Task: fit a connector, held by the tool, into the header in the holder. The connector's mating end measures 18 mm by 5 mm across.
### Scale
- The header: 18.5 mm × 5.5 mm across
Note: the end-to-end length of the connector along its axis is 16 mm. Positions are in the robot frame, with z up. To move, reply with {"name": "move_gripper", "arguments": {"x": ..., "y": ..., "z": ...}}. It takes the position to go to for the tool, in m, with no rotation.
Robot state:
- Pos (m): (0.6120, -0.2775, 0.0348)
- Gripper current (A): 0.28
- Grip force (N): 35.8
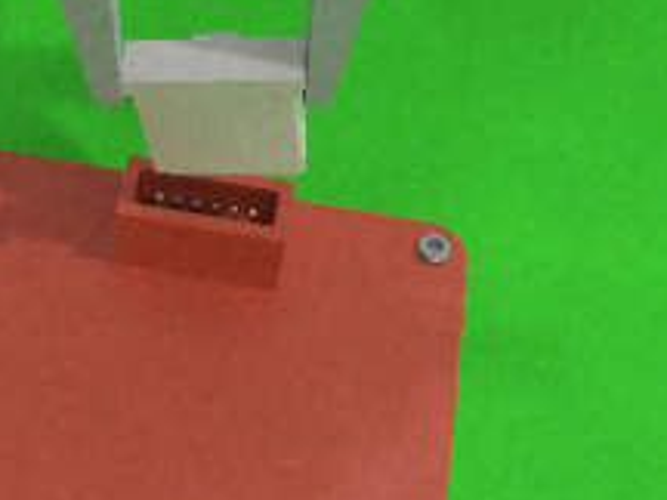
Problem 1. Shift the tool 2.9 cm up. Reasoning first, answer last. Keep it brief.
Now at (0.6120, -0.2775, 0.0348)
Move by (0.0000, 0.0000, 0.0290)
x: 0.6120 + 0.0000 = 0.6120
y: -0.2775 + 0.0000 = -0.2775
z: 0.0348 + 0.0290 = 0.0638
So: {"name": "move_gripper", "arguments": {"x": 0.6120, "y": -0.2775, "z": 0.0638}}
